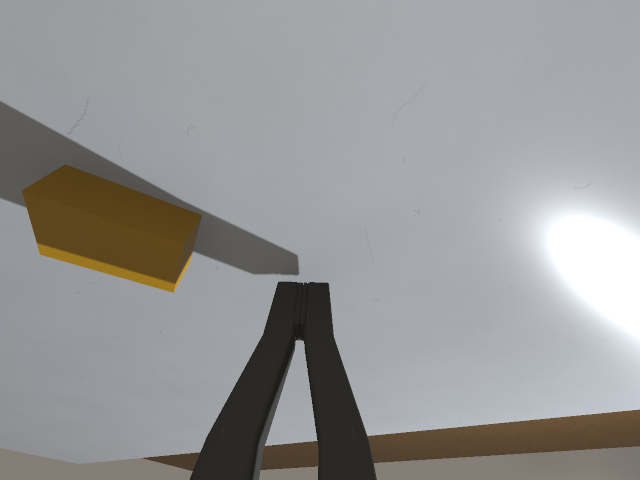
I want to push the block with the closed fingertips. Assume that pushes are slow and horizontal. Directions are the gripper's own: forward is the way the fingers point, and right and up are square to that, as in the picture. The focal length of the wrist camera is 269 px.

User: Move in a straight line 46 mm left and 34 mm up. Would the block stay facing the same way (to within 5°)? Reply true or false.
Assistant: false

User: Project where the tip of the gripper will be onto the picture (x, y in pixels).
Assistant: (181, 233)

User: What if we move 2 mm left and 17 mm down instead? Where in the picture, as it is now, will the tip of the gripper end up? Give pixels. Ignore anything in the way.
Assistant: (301, 313)

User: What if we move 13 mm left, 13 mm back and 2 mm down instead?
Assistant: (271, 318)
